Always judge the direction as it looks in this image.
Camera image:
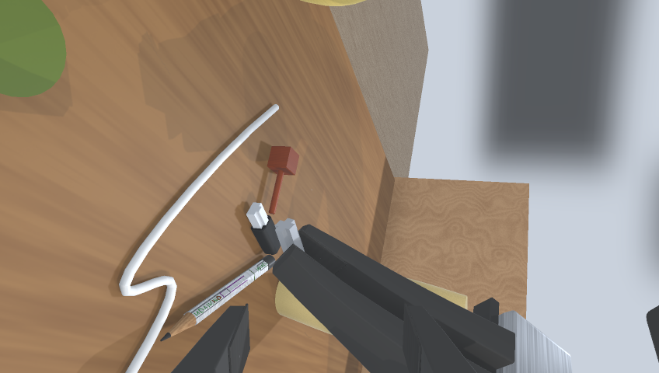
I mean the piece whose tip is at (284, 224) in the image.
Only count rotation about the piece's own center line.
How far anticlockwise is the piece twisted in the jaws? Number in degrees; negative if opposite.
-15.2

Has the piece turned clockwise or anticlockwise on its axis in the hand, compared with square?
clockwise
